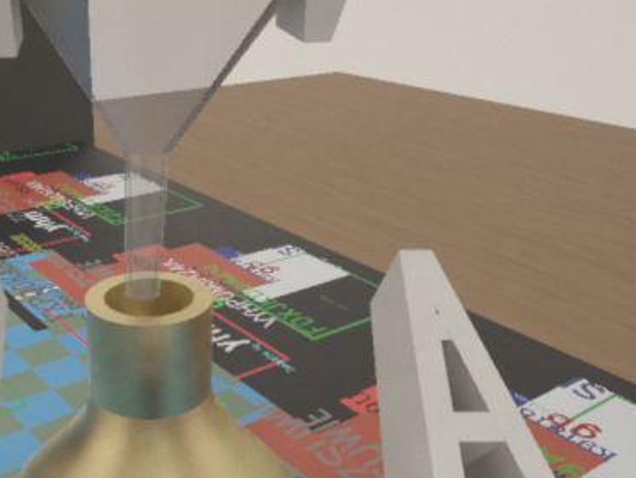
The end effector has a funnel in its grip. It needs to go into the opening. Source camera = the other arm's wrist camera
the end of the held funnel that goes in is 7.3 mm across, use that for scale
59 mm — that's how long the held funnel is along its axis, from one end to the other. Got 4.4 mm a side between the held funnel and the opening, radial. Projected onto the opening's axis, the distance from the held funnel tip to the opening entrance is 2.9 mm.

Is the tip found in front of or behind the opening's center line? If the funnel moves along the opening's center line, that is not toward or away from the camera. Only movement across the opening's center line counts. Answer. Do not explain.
In front
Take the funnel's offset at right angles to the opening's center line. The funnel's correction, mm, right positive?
1.2 mm
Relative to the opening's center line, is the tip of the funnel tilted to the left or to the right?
Left
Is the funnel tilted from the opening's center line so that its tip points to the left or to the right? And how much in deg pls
3° left
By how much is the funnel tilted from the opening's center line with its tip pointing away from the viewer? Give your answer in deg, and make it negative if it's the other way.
-4
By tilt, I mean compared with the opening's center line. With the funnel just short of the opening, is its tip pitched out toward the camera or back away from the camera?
Out toward the camera
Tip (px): (142, 293)
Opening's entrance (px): (149, 296)
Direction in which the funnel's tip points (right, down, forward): [-0.05, 0.95, 0.31]
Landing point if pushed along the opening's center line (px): (142, 309)
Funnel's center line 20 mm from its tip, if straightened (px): (139, 180)
